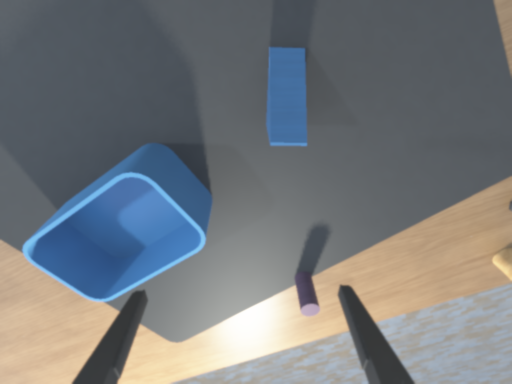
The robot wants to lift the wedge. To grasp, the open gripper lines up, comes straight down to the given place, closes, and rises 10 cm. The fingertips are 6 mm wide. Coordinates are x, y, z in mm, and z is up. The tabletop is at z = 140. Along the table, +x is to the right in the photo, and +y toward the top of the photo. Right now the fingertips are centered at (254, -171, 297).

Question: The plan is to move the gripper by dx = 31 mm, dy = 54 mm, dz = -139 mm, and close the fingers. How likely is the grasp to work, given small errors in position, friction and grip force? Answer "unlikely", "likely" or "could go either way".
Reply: unlikely
